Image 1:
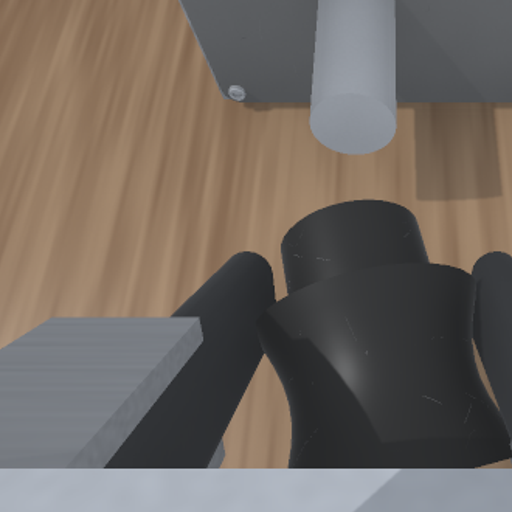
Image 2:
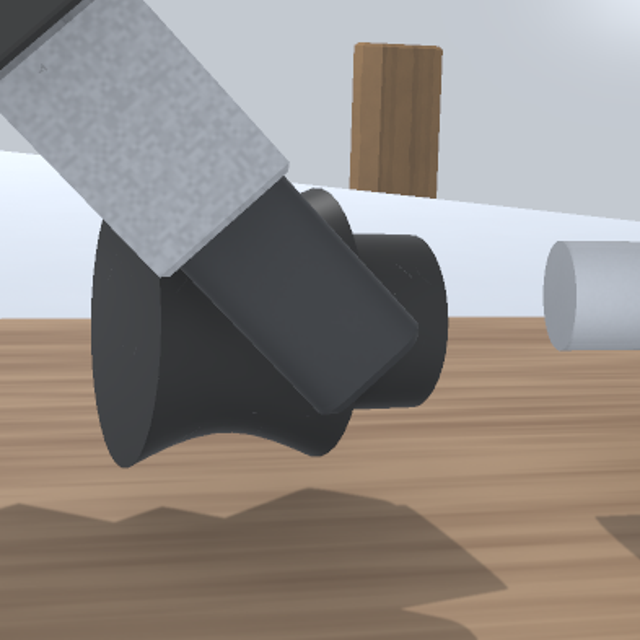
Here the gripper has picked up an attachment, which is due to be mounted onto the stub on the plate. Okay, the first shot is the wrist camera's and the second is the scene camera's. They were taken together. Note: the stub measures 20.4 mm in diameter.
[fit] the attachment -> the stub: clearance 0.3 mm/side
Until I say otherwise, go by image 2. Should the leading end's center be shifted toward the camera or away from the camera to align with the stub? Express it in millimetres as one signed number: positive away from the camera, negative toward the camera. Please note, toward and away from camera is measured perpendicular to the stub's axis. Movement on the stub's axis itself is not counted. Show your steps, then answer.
Image 2: leading end at (410, 320), stub at (559, 295)
Image 1: leading end at (350, 241), stub at (353, 126)
Let g be the gap along the axis, d the offset away from image 2's camera, and s the offset downward in image 2
s ≈ 4.6 mm
In image 2 it looks 26.8 mm out along the axis: 0.95 g + 0.3 d = 26.8
In image 1 it looks 0.3 mm across the axis (right is positive): -0.96 d + 0.28 s = 0.3
Solving: g = 27.9 mm, d = 1.0 mm
Answer: -1.0
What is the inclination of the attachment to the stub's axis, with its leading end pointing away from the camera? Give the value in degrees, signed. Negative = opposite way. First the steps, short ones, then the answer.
If it were straight, the attachment would be seen about 78° from end-on
It's seen about 65° from end-on
Its back end leans 78 - 65 = 13° toward the camera, so its leading end points away from the camera
Answer: 13
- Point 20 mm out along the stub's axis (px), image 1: (350, 199)
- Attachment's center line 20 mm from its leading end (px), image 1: (369, 322)
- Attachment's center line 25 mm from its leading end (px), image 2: (278, 322)
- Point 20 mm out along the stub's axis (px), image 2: (454, 295)
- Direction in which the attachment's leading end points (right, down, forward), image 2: [0.87, 0.02, 0.49]
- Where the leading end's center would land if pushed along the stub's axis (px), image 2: (557, 320)
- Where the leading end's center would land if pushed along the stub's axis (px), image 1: (353, 140)
